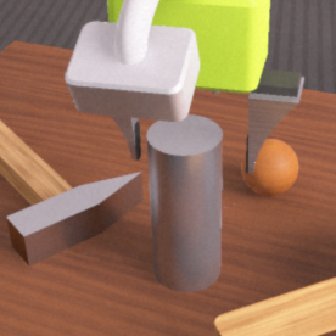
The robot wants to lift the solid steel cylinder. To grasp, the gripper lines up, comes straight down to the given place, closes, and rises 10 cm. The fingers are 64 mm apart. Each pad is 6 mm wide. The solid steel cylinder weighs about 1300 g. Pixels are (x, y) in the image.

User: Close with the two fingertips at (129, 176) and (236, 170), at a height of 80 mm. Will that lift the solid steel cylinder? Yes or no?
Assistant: Yes
